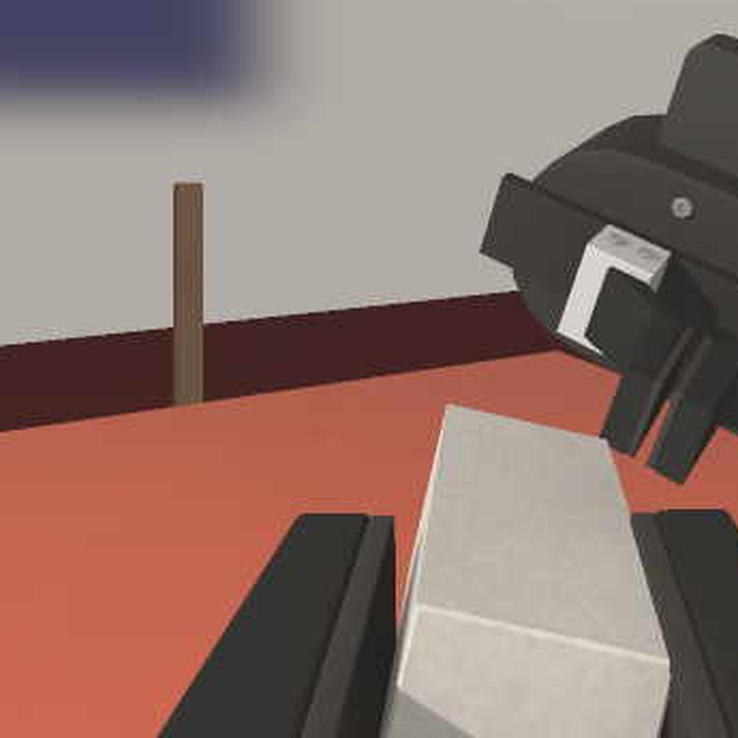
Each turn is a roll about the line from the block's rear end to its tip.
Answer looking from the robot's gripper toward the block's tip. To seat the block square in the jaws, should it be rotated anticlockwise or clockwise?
Anticlockwise
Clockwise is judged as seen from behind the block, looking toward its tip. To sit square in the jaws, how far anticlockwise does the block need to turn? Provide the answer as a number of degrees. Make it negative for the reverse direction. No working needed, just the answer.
+13.7
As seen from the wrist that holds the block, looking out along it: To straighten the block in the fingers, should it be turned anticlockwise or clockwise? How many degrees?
Anticlockwise, 13.7°
